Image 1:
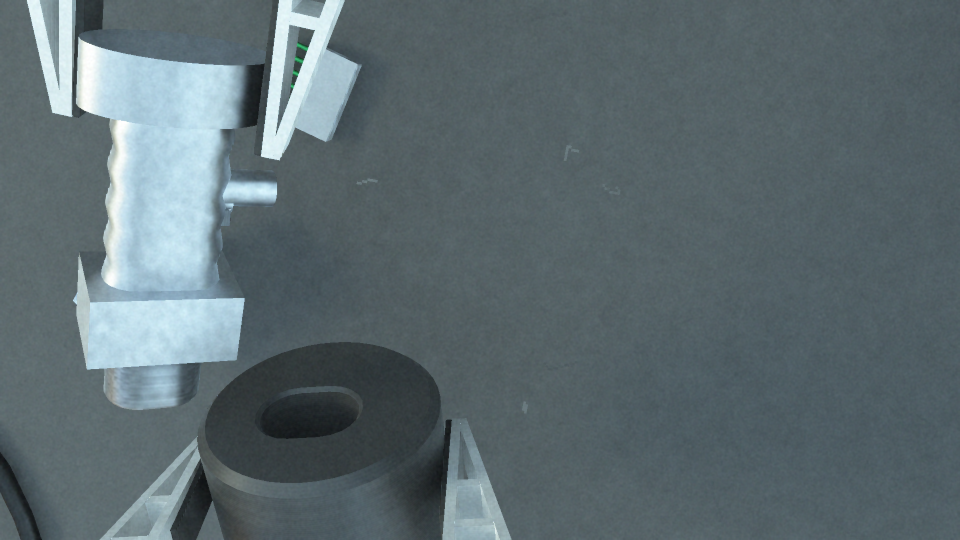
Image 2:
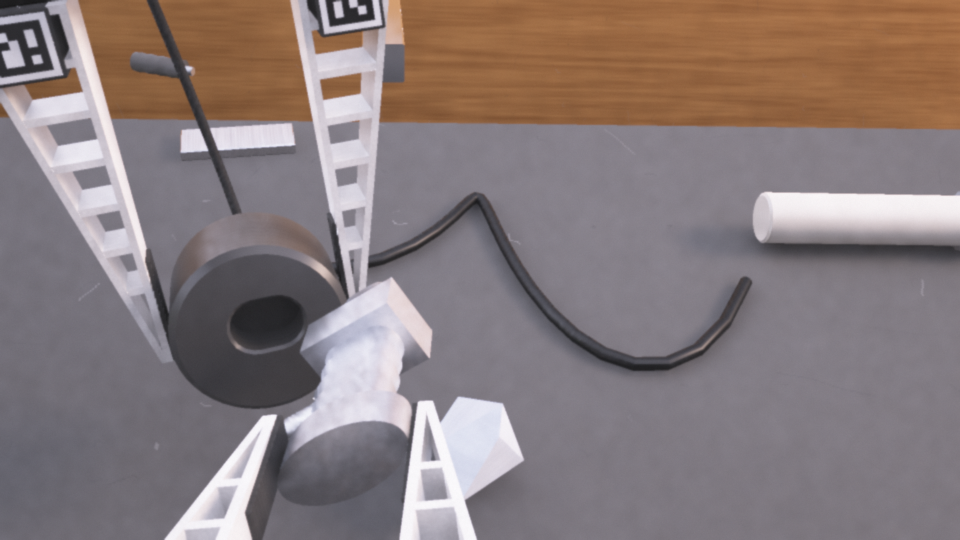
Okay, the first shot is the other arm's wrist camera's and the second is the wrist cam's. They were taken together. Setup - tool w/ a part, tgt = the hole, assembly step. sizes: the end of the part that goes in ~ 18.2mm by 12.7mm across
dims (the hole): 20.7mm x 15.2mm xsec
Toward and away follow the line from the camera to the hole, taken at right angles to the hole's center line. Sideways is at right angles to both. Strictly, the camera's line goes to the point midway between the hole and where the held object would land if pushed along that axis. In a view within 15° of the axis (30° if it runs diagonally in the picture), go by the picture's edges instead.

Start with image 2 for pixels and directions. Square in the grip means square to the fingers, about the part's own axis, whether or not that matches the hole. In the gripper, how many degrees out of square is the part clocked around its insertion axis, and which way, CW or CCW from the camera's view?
26.0° CCW
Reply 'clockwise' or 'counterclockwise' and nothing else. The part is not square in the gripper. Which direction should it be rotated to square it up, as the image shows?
clockwise
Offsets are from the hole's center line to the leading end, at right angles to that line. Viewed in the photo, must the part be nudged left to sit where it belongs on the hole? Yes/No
Yes
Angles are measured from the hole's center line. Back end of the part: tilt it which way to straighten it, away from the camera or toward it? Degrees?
Toward the camera, 2.0°
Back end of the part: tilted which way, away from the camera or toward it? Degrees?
Away from the camera, 2.0°
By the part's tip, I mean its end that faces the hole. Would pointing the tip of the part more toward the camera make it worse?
Yes
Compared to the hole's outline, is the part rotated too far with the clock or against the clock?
against
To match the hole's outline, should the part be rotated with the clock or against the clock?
with
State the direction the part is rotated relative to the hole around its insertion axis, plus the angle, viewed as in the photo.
counterclockwise, 26.0°
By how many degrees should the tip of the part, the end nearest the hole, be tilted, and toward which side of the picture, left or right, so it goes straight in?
17.1° to the left
